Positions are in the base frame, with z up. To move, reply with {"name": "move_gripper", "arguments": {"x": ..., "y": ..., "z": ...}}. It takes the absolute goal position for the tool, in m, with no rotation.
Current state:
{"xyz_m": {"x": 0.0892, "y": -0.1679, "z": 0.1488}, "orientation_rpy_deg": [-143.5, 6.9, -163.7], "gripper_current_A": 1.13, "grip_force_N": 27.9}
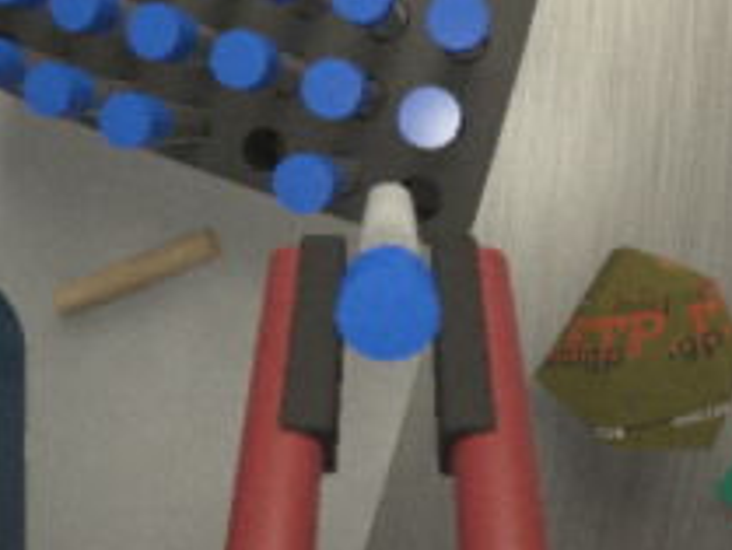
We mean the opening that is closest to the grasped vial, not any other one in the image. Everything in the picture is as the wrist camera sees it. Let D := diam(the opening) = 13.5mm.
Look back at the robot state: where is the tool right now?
{"x": 0.0892, "y": -0.1679, "z": 0.1488}

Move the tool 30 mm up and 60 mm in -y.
{"name": "move_gripper", "arguments": {"x": 0.0892, "y": -0.2279, "z": 0.1788}}

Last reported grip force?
27.9 N
